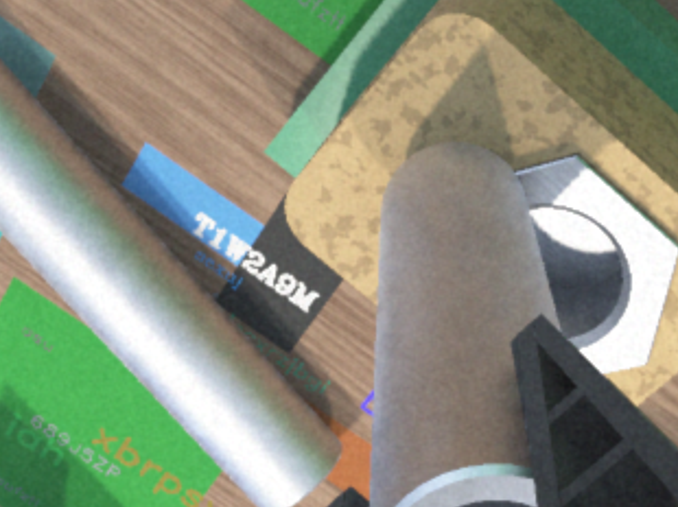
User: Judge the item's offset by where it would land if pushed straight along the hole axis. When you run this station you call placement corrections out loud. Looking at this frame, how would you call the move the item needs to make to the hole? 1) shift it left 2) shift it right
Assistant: 2

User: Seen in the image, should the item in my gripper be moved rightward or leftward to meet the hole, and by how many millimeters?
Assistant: Rightward, 22 mm

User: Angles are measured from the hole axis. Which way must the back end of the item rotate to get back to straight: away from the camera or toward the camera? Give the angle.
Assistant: Away from the camera, 12°

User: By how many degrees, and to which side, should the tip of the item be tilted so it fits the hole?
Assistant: 11° to the right

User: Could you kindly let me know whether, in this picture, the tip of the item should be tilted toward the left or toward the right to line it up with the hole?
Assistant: The tip should be tilted toward the right.

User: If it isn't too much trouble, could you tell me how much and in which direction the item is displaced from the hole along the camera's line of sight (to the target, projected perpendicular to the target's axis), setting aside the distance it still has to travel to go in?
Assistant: 8 mm toward the camera
